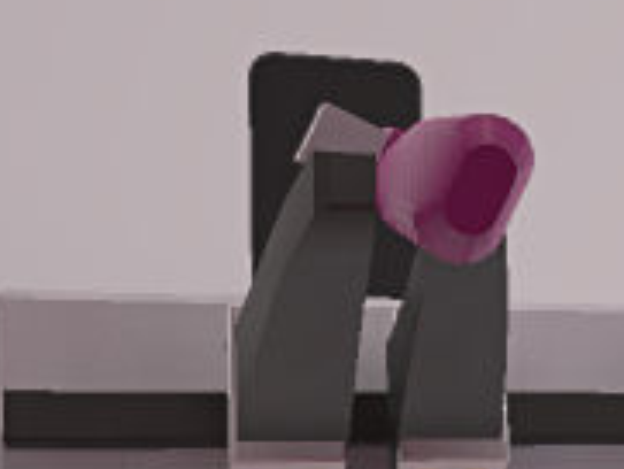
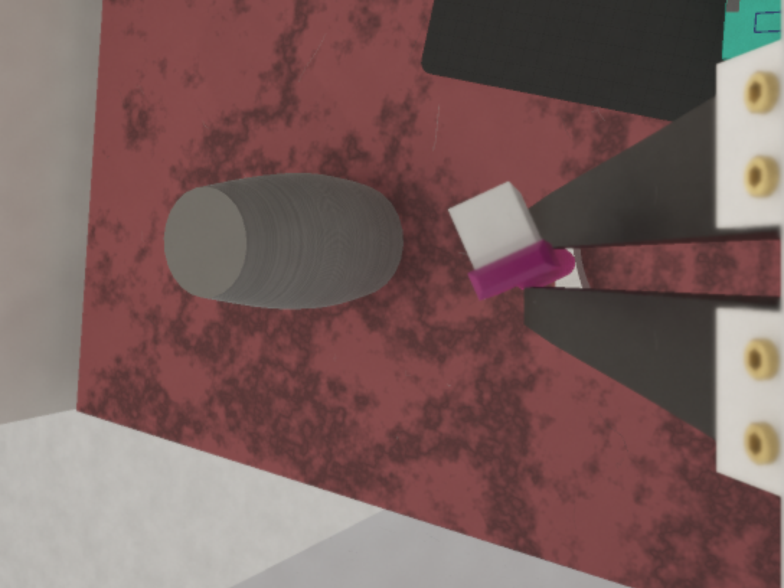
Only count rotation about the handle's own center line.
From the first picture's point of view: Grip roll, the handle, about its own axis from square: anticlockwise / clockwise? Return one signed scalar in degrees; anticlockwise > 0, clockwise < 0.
-24
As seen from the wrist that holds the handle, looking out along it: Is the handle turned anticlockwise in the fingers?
yes
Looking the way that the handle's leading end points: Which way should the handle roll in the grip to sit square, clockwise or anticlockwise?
clockwise
